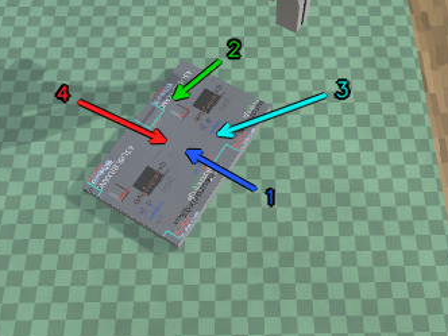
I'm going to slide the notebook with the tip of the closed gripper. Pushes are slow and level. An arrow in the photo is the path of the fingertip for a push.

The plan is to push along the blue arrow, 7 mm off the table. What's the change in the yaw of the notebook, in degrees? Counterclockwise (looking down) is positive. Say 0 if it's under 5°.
0
